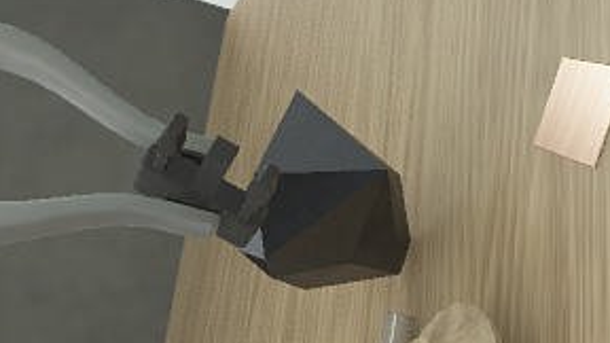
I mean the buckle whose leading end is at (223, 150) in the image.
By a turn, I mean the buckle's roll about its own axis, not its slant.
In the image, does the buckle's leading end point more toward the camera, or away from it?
toward
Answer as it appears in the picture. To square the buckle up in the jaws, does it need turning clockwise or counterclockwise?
counterclockwise
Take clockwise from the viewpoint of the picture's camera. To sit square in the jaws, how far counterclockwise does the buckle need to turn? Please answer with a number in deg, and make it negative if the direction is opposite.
+16.0
